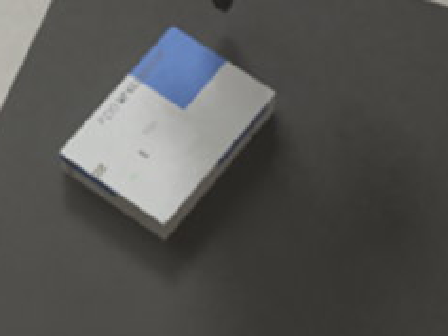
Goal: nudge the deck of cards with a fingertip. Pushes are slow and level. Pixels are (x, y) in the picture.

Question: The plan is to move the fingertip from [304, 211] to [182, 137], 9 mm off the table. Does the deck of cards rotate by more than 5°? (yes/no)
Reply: no
